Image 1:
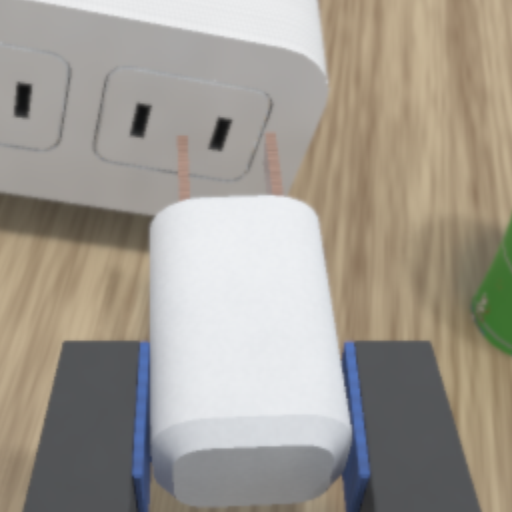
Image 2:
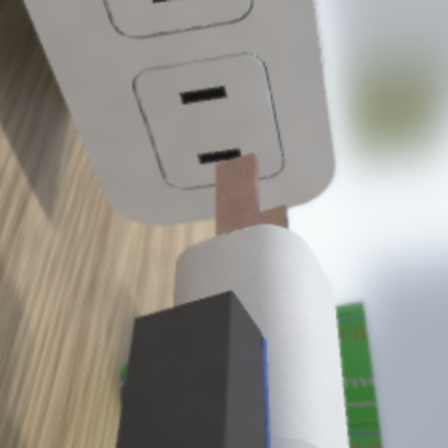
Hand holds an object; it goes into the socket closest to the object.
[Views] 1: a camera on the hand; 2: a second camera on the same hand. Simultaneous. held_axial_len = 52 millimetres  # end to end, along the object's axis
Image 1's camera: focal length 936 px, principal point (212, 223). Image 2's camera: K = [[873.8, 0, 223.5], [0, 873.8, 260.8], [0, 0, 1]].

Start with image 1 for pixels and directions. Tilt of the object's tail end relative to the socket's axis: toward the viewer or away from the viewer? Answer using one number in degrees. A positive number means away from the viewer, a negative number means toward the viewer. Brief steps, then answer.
If it were straight, the object would be seen about 44° from end-on
It's seen about 45° from end-on
Its tail end leans 45 - 44 = 1° away from the viewer, so its leading end points toward the viewer
So: 1
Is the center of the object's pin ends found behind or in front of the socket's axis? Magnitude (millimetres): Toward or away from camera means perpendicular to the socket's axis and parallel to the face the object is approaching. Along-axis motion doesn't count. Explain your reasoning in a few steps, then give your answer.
Image 1: leading end at (225, 147), socket at (180, 127)
Image 2: leading end at (253, 186), socket at (211, 126)
Let g be the gap along the axis, d the offset away from image 1's camera, and s the offset to the right in image 1
s ≈ 6.9 mm
In image 1 it looks 2.7 mm out along the axis: 0.68 g + 0.74 d - 0.03 s = 2.7
In image 2 it looks 6.6 mm across the axis (right is positive): -0.91 d + 0.42 s = 6.6
Solving: g = 8.7 mm, d = -4.1 mm
So: In front, 4.1 mm
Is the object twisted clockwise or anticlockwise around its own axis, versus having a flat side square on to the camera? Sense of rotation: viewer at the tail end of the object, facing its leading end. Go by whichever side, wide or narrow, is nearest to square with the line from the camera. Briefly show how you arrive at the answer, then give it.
Across its leading end, its midline runs from (177, 149) to (274, 146)
Square to the camera, that would run from (177, 151) to (274, 143)
So it's rolled about 4° clockwise
So: Clockwise
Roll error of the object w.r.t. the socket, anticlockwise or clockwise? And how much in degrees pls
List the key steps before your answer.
Across its leading end, its midline runs from (177, 149) to (274, 146)
Matched to the socket, that would run from (178, 141) to (272, 154)
So it's rolled about 13° anticlockwise
So: Anticlockwise, 13°
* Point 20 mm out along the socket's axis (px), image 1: (177, 222)
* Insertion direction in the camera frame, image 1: [0.00, -0.75, 0.67]
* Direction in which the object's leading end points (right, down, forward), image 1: [-0.05, -0.76, 0.65]
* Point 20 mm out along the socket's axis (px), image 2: (210, 216)
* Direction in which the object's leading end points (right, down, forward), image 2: [0.00, -0.78, 0.63]
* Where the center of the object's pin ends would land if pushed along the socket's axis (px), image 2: (252, 149)
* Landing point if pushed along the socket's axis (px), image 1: (225, 108)
